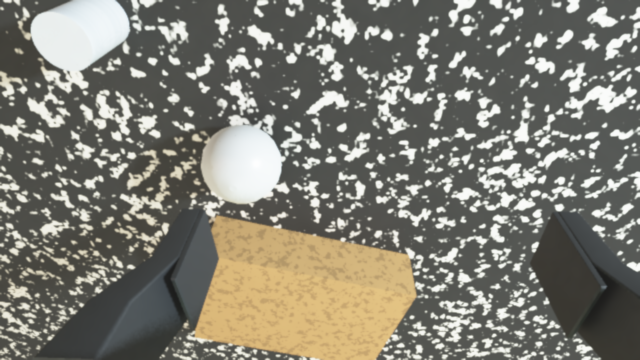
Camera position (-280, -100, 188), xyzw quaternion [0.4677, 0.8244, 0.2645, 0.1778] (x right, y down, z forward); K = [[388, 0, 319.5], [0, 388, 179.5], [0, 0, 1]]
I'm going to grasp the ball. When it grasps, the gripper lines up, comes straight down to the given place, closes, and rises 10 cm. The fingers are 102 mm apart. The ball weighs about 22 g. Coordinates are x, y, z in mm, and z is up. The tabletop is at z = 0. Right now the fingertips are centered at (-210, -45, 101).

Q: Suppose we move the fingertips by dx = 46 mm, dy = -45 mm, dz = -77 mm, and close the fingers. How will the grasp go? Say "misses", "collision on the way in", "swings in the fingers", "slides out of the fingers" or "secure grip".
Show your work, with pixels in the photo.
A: Open fingertips: (139, 148) and (338, 148)
Their height above the table: 24 mm
Way in: clear.
The fingers overlap it by 18 mm from their tips.
Width at the pads: 39 mm
Once gripped, the pads press on it about 10° from head-on.
Weight: about 22 g
Center of mass: (242, 164), 10 mm horizontally from the middle of where it's gripped
The pads can hold that.
Answer: secure grip
